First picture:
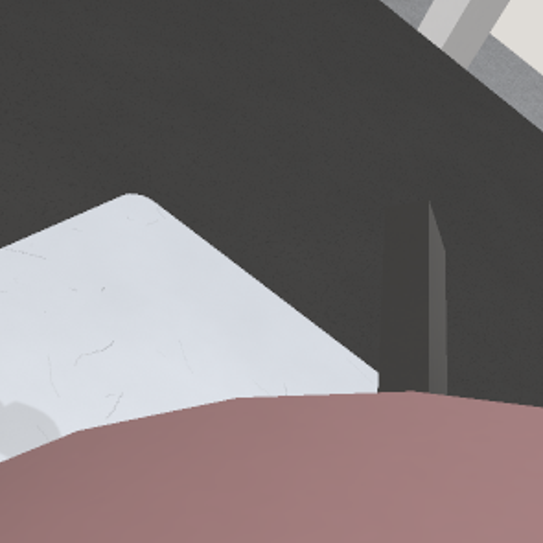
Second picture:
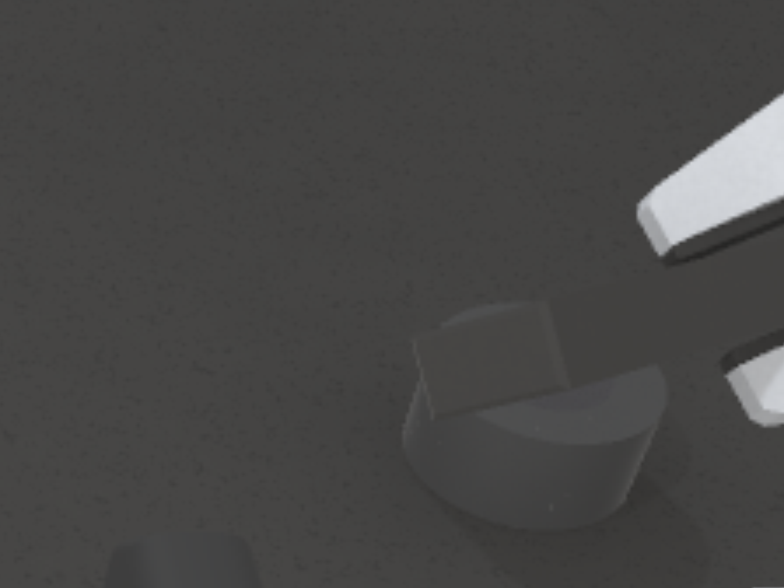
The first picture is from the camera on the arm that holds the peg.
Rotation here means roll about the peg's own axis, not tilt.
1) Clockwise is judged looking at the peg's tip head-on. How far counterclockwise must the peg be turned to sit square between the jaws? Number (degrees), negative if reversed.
+15
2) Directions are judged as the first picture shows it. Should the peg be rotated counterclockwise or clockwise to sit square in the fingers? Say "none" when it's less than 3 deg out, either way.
clockwise
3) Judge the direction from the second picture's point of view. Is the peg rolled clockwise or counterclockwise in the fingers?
clockwise
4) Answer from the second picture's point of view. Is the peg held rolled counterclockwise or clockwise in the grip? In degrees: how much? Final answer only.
15 deg clockwise
